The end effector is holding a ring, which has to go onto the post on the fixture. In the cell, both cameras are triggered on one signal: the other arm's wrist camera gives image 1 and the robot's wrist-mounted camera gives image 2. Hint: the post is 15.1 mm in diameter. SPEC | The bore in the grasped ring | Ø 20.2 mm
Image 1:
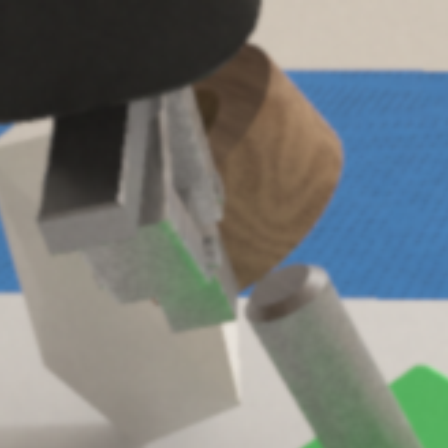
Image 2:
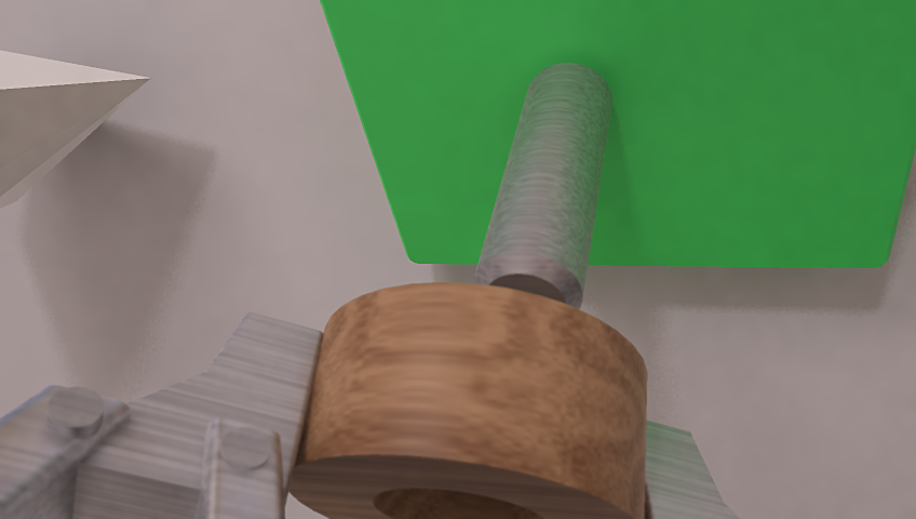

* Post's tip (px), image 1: [279, 284]
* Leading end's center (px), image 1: [243, 217]
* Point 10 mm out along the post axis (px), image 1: [251, 234]
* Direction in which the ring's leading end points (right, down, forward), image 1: [0.54, 0.56, 0.63]
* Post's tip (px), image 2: [524, 302]
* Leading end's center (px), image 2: [482, 364]
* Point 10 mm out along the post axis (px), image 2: [512, 361]
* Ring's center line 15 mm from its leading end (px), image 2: [465, 483]
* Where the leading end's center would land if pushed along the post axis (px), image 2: [499, 296]
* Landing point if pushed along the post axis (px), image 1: [276, 275]

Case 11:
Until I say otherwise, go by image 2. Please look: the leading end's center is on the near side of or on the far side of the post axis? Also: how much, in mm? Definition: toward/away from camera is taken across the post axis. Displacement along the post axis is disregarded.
0 mm

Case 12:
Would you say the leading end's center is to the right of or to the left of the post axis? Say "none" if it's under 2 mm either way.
Left

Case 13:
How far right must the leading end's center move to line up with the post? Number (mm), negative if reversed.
3

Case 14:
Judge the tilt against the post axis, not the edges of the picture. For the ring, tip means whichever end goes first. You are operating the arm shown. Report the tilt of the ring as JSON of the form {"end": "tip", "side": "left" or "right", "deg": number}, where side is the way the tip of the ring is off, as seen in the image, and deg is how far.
{"end": "tip", "side": "left", "deg": 5}

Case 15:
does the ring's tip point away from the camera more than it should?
no

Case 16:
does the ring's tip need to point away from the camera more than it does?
yes
